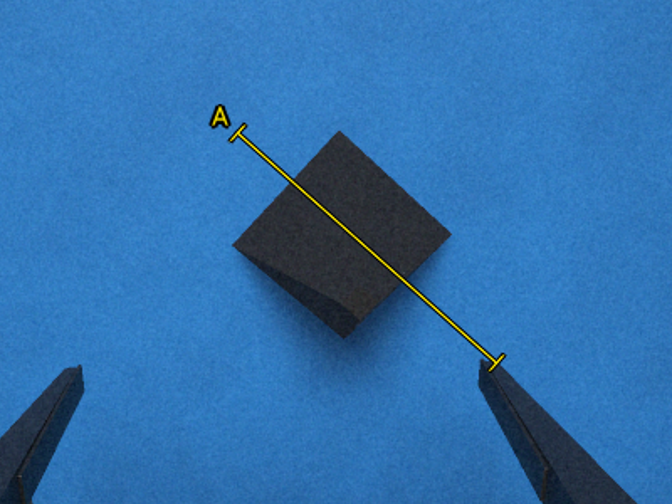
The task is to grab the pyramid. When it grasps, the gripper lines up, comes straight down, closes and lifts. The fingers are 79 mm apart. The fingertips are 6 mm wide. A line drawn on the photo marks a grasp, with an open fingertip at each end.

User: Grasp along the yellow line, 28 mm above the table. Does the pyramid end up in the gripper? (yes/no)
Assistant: yes
